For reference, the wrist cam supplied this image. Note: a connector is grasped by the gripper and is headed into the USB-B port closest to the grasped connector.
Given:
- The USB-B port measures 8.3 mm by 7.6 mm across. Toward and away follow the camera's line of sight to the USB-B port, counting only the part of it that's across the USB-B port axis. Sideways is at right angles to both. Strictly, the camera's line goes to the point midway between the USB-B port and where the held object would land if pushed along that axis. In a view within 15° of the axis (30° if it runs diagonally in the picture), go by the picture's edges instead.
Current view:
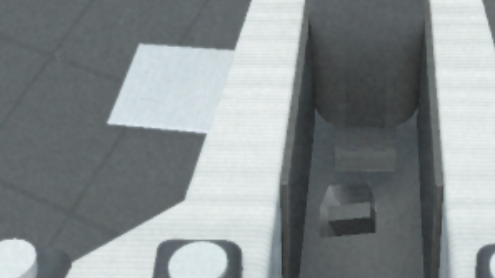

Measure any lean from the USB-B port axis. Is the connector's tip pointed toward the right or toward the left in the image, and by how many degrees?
Toward the left, 15°

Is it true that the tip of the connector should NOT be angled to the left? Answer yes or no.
yes

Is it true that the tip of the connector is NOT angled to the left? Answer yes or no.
no

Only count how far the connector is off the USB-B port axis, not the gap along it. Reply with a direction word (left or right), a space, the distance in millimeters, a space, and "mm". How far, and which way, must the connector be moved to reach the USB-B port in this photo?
left 6.2 mm

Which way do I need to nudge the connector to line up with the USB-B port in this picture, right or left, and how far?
Left, 6.2 mm
